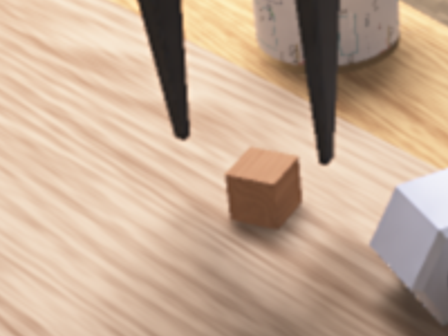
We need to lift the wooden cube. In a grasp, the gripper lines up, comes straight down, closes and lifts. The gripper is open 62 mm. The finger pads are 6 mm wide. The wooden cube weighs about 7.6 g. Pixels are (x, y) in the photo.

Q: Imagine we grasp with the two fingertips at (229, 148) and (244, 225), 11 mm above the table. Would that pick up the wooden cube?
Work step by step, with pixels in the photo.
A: Way in: clear.
The fingers overlap it by 12 mm from their tips.
They meet a corner or a slope.
That's too steep for friction to hold.
Answer: No.
